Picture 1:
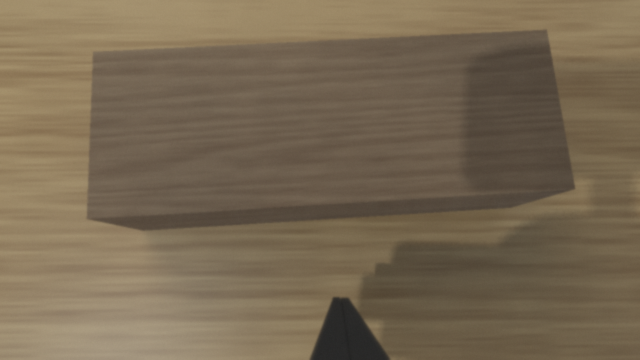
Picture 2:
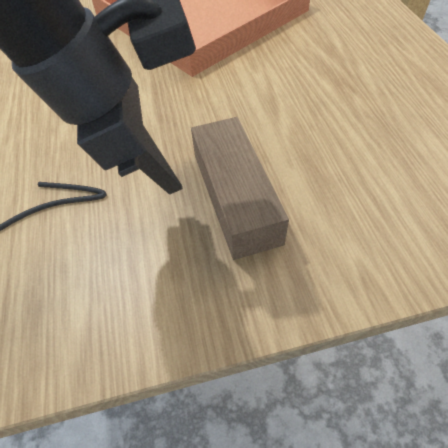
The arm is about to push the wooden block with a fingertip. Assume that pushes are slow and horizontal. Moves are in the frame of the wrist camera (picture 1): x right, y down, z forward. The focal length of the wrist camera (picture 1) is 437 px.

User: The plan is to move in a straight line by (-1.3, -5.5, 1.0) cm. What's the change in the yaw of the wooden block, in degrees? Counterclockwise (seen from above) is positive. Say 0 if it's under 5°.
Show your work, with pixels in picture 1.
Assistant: The push goes from (339, 319) to (300, 154).
In picture 1, it goes mostly up.
The center of mass is at (326, 139). Projected to the push's height, it's at (328, 129).
The push's line passes left of the center of mass.
Pushing up, left of the center of mass, turns it clockwise.
Answer: -15
